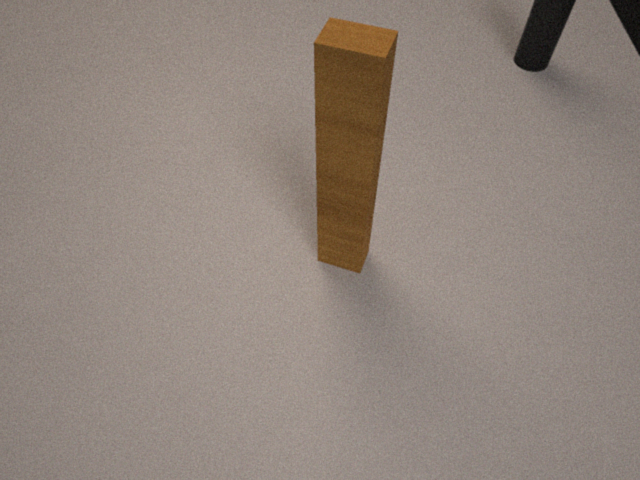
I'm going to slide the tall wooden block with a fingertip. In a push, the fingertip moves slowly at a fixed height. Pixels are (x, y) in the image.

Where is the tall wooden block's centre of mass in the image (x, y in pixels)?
[348, 173]

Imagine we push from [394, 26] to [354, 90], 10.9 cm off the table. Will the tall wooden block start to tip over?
Yes.
